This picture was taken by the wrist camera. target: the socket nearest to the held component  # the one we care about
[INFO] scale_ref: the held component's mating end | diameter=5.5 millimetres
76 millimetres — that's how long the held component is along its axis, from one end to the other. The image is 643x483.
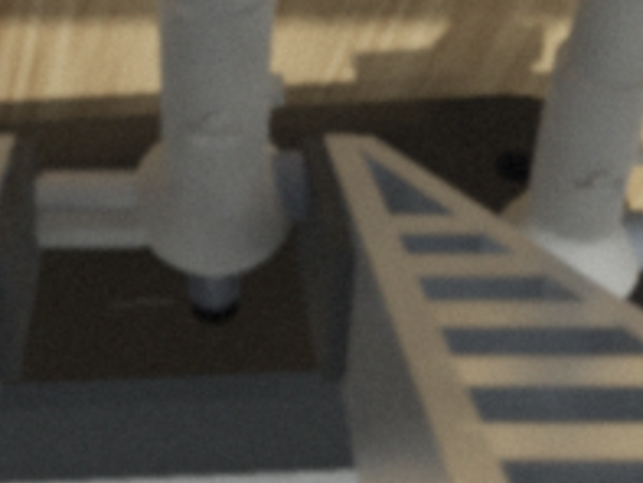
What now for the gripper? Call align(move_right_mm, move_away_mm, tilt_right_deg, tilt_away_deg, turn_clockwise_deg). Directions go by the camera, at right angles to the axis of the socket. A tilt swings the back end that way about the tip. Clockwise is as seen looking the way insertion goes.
align(0.0, 6.2, -3, 6, 0)

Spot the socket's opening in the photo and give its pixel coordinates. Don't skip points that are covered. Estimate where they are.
(214, 305)

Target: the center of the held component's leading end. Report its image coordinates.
(213, 288)

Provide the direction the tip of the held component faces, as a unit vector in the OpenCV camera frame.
[0.02, 0.68, 0.73]

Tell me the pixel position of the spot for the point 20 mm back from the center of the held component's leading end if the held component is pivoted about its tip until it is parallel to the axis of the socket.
(201, 152)

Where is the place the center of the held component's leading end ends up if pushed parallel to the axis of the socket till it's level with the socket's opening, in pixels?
(218, 348)
